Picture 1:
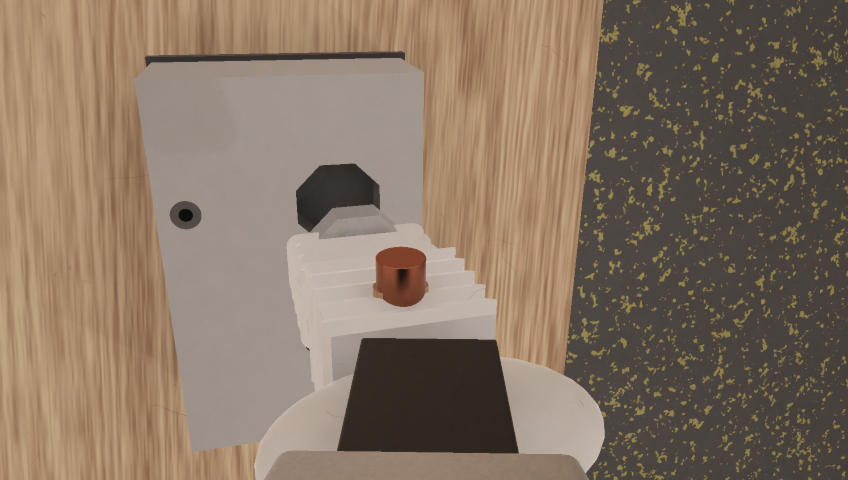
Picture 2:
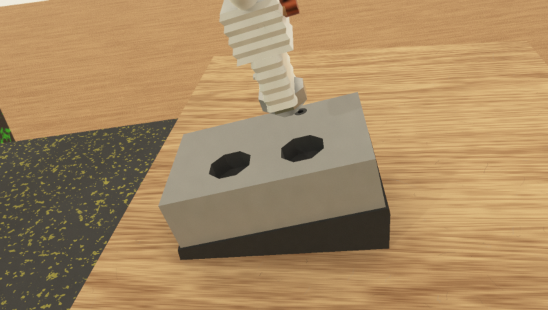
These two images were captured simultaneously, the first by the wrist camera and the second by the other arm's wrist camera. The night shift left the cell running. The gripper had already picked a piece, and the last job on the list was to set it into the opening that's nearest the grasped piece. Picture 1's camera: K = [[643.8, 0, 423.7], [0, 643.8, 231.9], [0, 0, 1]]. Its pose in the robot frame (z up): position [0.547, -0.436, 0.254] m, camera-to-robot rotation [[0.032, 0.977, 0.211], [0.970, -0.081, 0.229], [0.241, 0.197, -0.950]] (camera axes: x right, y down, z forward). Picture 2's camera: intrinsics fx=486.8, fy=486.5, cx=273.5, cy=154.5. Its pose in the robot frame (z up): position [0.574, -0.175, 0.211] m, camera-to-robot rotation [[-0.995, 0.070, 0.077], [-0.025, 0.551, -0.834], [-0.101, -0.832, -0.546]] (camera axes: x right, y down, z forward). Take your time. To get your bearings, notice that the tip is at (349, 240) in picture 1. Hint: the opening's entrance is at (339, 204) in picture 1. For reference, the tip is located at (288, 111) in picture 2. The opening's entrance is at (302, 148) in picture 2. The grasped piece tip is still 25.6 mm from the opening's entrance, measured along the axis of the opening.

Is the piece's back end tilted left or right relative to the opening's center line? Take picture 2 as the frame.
left

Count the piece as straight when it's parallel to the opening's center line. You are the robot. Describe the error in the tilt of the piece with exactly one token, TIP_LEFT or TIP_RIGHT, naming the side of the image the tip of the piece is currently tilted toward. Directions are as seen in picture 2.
TIP_RIGHT

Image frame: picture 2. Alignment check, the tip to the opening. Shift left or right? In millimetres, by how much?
1.3 mm right

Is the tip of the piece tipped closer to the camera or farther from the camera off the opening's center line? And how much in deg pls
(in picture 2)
2 degrees farther

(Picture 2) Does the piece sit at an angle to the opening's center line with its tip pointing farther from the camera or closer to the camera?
farther
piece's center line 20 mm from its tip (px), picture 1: (364, 272)
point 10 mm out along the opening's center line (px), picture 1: (343, 215)
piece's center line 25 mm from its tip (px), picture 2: (274, 72)
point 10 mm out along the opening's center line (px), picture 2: (297, 134)
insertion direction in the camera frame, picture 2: [0.28, 0.81, 0.52]
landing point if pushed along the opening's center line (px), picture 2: (299, 148)
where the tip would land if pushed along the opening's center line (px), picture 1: (338, 208)

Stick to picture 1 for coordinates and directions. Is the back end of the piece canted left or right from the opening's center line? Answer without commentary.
right
